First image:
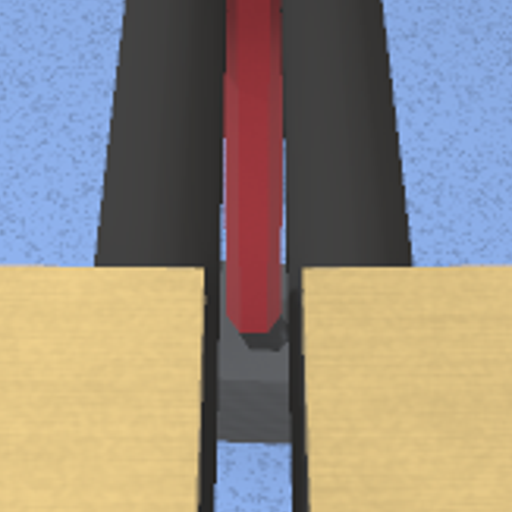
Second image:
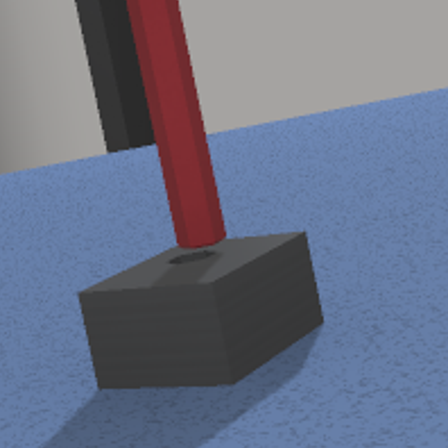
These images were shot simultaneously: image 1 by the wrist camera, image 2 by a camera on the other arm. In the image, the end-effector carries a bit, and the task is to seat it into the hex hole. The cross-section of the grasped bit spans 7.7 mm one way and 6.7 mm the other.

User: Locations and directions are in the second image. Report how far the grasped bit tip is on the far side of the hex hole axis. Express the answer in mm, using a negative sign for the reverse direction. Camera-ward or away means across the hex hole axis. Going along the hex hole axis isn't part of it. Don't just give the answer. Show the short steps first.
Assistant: The second image: bottom at (202, 243), hex hole at (191, 257)
The first image: bottom at (253, 318), hex hole at (265, 332)
Let g be the gap along the axis, d the offset away from the second image's camera, and s the offset to the right in the second image
s ≈ 2.2 mm
In the second image it looks 1.6 mm out along the axis: 0.98 g + 0.18 d = 1.6
In the first image it looks -1.8 mm across the axis (right is positive): -0.85 d - 0.53 s = -1.8
Solving: g = 1.5 mm, d = 0.7 mm
So: 0.7
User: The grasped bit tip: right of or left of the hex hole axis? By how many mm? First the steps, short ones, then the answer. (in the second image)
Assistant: Bottom at (202, 243), hex hole at (191, 257)
Gap along the axis ≈ 1.5 mm
Pushed straight in, it lands at (204, 253)
Its miss has a component of 14.1 px right
Scale that way ≈ 6.53 px/mm
Offset = 14.1 / 6.53 = 2.2 mm
So: 2.2 mm right
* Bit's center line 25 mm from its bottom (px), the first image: (253, 192)
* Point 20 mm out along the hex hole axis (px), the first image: (266, 234)
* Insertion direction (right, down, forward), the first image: [0.00, 0.82, 0.57]
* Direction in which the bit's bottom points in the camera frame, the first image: [0.00, 0.82, 0.57]
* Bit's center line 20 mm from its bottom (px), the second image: (176, 116)
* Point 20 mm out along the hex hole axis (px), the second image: (164, 129)
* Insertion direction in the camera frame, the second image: [0.20, 0.98, 0.08]
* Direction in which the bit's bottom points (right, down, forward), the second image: [0.20, 0.98, 0.08]
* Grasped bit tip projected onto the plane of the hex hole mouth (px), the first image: (253, 325)
